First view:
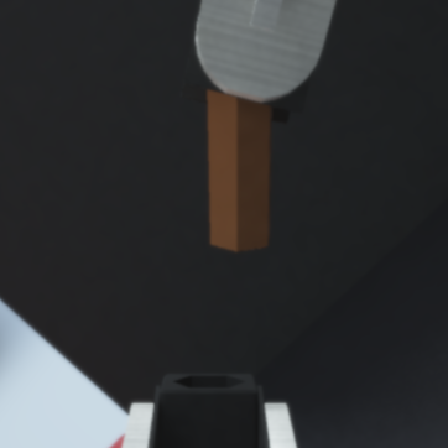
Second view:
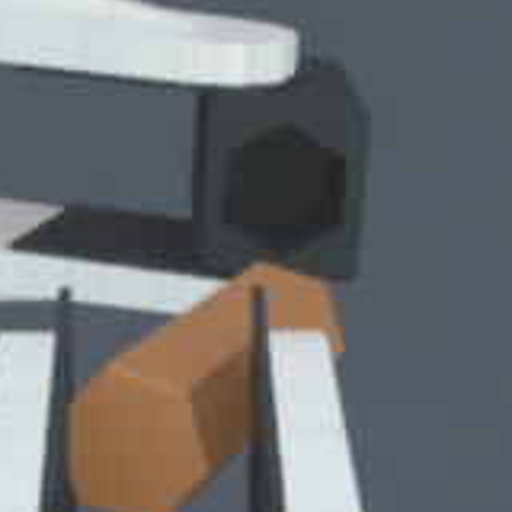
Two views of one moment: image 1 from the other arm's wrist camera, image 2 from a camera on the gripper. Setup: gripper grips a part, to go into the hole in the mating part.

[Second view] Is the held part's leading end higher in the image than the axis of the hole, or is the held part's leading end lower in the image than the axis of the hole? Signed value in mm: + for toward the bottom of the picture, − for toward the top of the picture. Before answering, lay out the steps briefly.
Leading end at [279, 327], hole at [283, 191]
Gap along the axis ≈ 21.6 mm
Pushed straight in, it lands at [260, 246]
Its miss has a component of 55.7 px toward the bottom of the picture
Scale that way ≈ 12.22 px/mm
Offset = 55.7 / 12.22 = 4.6 mm
=> +4.6
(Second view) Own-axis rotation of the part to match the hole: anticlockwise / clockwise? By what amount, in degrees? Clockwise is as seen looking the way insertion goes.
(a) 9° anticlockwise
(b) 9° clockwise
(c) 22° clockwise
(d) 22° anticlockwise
c
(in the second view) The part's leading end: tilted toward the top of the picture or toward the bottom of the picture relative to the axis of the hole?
Down
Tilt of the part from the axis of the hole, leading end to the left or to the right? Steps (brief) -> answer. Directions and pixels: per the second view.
Leading end at [279, 327]
20 mm back along its center line: [179, 407]
If it were straight, that would be at [302, 429]
The difference has a component of 122.0 px to the left
At about 16.87 px/mm, that's 122.0 / 16.87 = 7.2 mm
Its back end leans asin(7.2 / 20) = 21° that way, so its leading end points to the right
=> Right
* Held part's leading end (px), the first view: [240, 239]
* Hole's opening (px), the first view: [209, 381]
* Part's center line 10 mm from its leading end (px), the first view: [240, 174]
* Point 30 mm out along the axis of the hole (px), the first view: [209, 183]
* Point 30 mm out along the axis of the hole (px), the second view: [317, 298]
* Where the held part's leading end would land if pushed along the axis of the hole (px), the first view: [240, 383]
